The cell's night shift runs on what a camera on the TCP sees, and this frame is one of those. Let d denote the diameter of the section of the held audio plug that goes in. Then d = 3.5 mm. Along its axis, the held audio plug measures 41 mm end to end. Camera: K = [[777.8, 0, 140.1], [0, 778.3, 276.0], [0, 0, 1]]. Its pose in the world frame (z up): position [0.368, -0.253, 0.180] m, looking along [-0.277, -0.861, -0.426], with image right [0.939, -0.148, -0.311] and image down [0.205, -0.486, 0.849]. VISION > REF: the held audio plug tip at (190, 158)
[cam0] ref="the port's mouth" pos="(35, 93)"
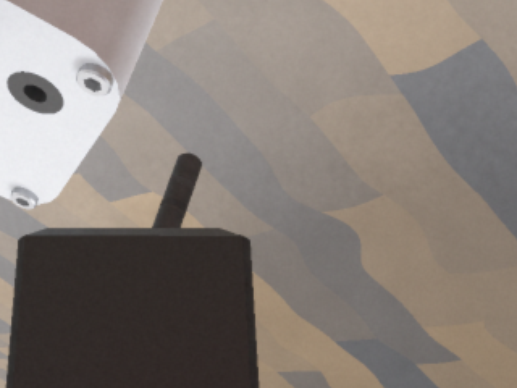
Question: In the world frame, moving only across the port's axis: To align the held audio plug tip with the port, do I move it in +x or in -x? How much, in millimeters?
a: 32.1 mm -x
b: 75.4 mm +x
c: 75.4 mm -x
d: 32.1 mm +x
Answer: a
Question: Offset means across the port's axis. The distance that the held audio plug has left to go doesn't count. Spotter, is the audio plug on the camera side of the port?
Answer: Yes
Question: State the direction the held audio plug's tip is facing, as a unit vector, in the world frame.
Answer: [0.00, 0.02, -1.00]
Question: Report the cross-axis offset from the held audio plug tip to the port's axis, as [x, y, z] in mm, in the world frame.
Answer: [-32.1, -9.8, 0.0]
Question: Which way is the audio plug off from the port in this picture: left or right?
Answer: right
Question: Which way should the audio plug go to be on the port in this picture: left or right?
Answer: left
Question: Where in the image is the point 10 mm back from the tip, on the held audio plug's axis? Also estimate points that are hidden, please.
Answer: (168, 220)
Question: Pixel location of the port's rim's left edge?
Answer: (23, 88)
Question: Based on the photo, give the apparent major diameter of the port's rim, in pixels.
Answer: 26 px
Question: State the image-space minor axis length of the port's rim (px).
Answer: 14 px
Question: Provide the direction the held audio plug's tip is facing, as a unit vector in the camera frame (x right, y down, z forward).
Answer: [0.31, -0.86, 0.41]
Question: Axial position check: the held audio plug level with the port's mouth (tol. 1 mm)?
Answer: No
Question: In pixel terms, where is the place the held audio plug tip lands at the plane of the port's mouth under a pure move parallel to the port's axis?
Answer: (220, 77)
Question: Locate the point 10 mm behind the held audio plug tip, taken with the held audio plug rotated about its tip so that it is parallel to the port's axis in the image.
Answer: (169, 219)
